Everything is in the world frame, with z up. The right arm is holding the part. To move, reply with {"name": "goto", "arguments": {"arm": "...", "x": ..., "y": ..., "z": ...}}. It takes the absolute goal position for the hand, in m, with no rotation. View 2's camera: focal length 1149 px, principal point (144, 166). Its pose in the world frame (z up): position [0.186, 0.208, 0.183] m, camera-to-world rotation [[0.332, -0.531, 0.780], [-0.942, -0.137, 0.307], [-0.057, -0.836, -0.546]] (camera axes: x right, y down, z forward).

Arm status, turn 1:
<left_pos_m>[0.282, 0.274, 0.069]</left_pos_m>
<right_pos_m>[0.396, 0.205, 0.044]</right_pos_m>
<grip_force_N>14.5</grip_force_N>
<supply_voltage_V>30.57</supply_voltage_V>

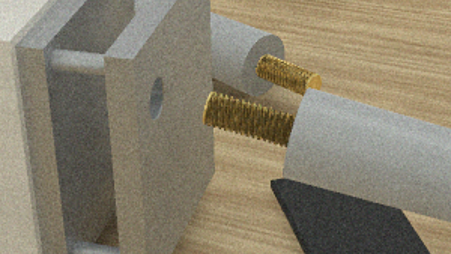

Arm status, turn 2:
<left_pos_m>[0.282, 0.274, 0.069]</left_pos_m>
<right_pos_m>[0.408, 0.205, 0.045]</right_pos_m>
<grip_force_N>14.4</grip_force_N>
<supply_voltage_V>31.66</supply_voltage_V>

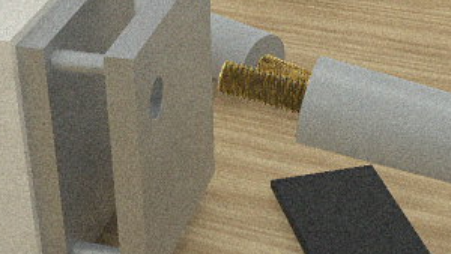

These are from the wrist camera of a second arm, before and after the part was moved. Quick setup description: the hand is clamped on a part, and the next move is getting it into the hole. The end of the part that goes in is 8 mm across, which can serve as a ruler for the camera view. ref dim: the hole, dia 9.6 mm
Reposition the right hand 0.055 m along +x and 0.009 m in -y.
{"name": "goto", "arguments": {"arm": "right", "x": 0.463, "y": 0.196, "z": 0.045}}
